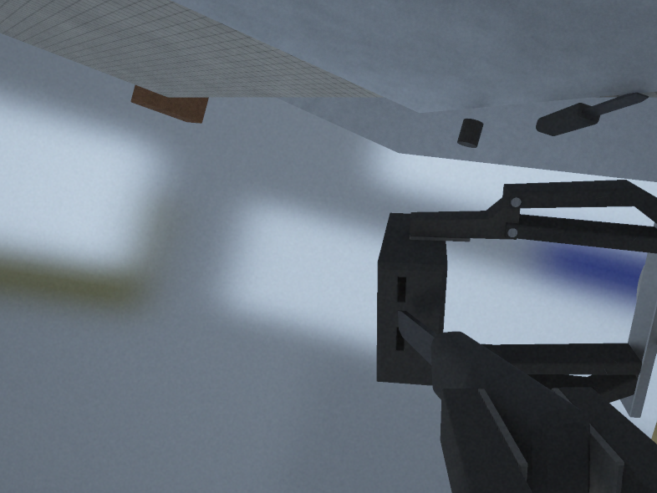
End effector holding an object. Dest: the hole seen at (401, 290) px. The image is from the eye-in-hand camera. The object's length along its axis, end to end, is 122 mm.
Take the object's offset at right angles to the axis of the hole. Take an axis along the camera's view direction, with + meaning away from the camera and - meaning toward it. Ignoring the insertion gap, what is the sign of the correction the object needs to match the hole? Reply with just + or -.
-
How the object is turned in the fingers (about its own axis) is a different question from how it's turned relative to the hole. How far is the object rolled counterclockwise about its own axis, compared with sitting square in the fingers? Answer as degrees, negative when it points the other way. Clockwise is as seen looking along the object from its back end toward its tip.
2.9
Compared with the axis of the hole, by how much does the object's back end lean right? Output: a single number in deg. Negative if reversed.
16.9
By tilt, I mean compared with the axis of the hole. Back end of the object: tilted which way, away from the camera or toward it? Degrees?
Toward the camera, 18.6°
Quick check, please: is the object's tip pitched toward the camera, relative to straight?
No
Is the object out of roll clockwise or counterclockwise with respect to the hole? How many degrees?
Counterclockwise, 2.0°
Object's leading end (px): (399, 319)
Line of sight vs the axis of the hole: 26.8°
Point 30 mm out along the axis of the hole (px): (397, 324)
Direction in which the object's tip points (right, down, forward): [-0.20, -0.08, 0.98]
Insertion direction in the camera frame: [0.12, -0.36, 0.92]
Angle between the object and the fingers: 11.1°
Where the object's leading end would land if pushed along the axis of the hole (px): (400, 308)
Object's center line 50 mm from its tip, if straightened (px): (390, 394)
